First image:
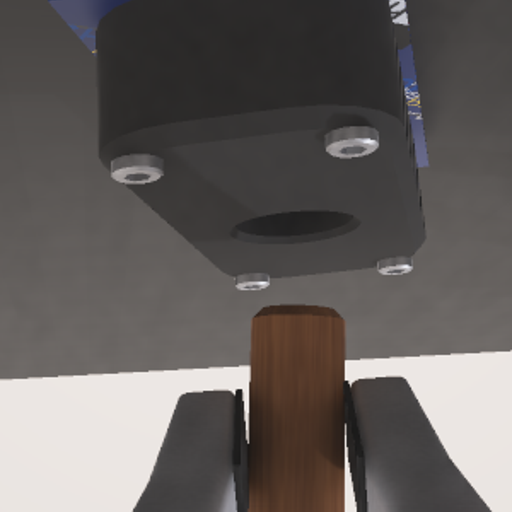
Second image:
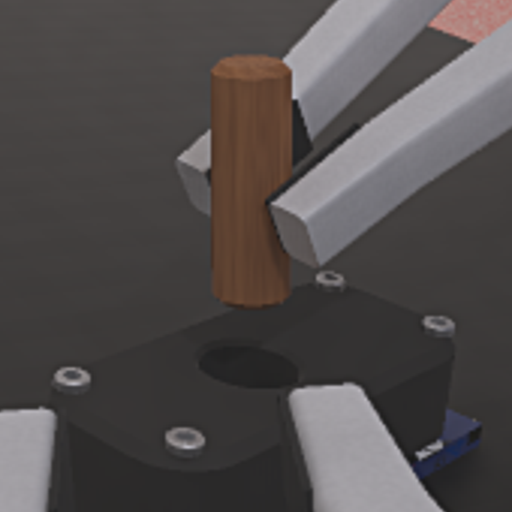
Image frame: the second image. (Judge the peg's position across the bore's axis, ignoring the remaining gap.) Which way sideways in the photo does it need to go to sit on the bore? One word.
right
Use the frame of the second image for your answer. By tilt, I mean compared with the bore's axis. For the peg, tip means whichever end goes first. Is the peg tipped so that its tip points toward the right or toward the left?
Its tip points toward the right.
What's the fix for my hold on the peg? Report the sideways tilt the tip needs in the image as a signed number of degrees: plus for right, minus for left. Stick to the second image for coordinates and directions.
-6°
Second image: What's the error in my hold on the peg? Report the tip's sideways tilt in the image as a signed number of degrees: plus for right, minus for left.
6°
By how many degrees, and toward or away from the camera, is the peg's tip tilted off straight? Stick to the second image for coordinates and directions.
2 degrees, toward the camera.
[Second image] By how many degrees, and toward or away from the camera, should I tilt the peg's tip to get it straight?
2 degrees, away from the camera.
